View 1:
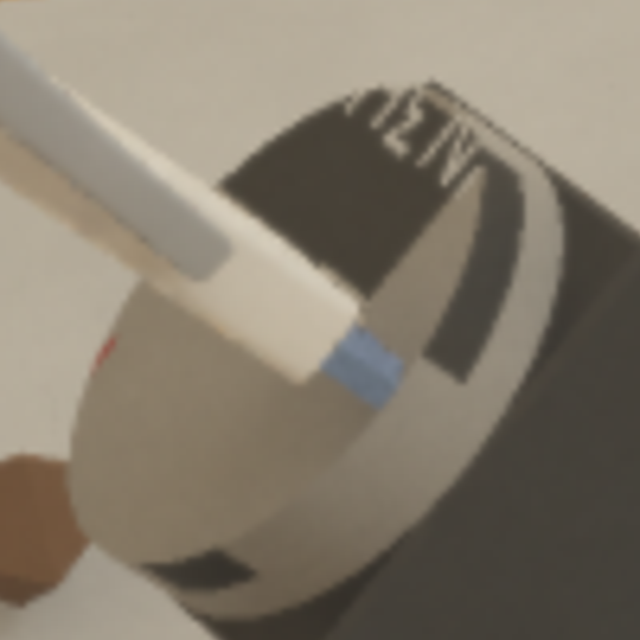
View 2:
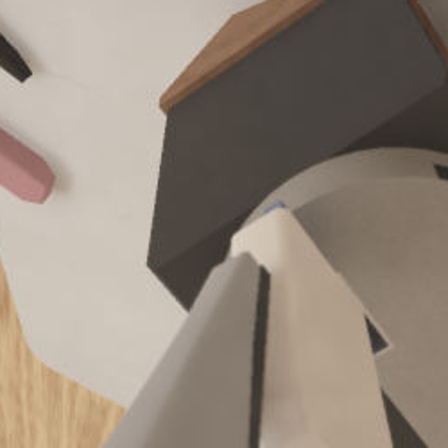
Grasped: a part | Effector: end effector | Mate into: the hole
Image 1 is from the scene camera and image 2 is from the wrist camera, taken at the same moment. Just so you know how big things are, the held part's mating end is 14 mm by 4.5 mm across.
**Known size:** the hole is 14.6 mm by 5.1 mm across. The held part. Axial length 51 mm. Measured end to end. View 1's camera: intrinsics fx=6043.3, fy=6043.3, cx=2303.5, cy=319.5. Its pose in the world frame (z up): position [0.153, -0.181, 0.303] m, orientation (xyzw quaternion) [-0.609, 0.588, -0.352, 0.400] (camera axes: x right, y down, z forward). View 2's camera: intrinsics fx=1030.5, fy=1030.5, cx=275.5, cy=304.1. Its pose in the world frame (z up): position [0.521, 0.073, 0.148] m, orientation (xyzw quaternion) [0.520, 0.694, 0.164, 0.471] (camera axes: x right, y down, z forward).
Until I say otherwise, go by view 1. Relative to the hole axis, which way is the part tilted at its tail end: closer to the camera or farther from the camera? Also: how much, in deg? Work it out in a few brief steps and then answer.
Tip at (368, 365)
10 mm back along its center line: (285, 308)
If it were straight, that would be at (285, 308)
The difference has a component of 0.0 px farther from the camera
At about 5.44 px/mm, that's 0.0 / 5.44 = 0.0 mm
Its tail end leans asin(0.0 / 10) = 0° that way
=> 0°

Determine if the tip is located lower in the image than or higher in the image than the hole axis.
lower

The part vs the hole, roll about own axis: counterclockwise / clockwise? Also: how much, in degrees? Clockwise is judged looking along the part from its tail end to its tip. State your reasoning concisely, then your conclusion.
Across its tip, its midline runs from (352, 385) to (384, 345)
Matched to the hole, that would run from (352, 385) to (383, 345)
So it's rolled about 1° clockwise
=> 1° clockwise

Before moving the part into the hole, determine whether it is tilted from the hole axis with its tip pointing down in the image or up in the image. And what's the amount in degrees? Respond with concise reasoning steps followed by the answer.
Tip at (368, 365)
10 mm back along its center line: (285, 308)
If it were straight, that would be at (285, 308)
The difference has a component of 0.0 px down in the image
At about 11.35 px/mm, that's 0.0 / 11.35 = 0.0 mm
Its tail end leans asin(0.0 / 10) = 0° that way
=> 0°

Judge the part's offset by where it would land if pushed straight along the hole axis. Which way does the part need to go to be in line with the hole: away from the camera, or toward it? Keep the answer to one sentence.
It needs to go away from the camera.

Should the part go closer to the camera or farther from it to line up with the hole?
Farther
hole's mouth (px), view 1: (323, 310)
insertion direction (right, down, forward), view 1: [0.53, 0.52, 0.67]
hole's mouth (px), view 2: (349, 320)
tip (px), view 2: (295, 244)
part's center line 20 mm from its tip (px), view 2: (304, 320)
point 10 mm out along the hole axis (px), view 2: (356, 358)
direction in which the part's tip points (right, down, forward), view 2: [-0.04, -0.52, 0.86]
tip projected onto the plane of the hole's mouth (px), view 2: (294, 238)
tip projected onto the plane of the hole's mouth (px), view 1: (383, 375)
